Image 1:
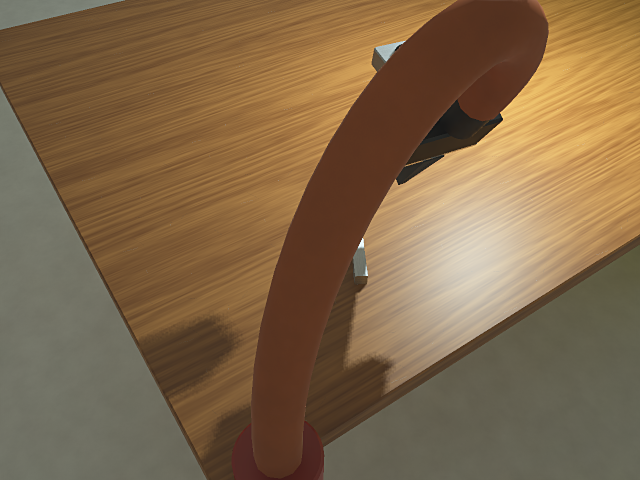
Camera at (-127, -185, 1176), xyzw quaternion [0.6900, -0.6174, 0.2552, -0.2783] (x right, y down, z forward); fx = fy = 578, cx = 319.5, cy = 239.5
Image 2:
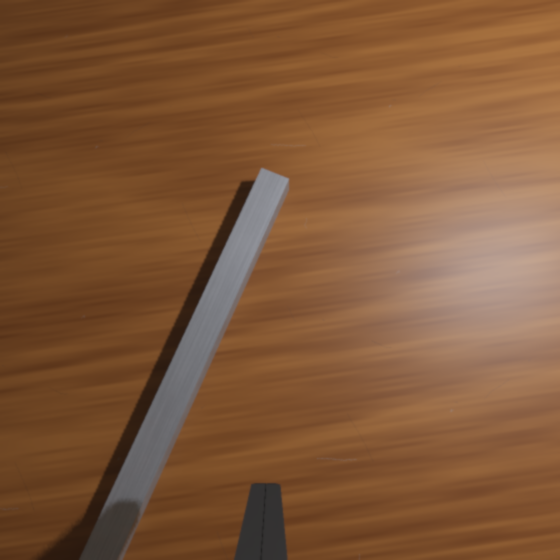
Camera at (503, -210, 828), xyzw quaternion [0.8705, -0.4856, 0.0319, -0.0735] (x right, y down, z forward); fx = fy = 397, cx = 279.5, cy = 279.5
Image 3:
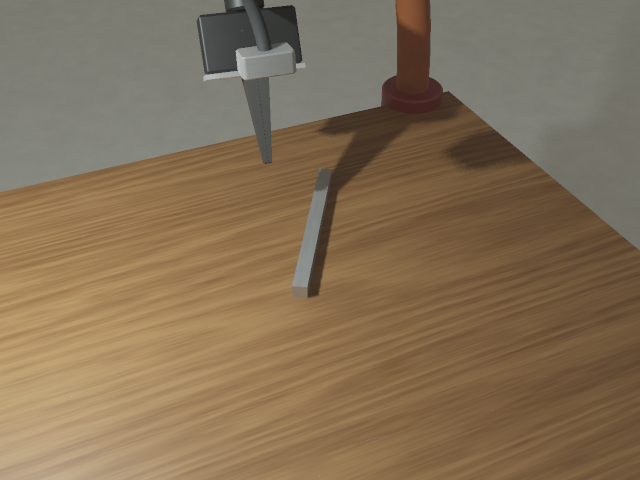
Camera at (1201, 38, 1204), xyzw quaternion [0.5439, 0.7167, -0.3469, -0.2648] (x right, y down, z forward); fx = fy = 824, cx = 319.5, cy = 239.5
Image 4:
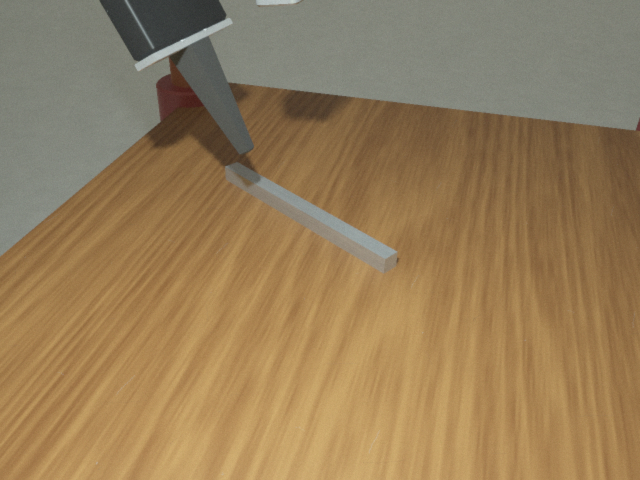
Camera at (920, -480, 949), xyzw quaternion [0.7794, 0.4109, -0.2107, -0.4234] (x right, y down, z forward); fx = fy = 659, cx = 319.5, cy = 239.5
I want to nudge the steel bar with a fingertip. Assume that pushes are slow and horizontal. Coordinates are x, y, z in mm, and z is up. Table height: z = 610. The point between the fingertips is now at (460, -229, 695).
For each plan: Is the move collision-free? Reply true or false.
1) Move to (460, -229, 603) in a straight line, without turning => false
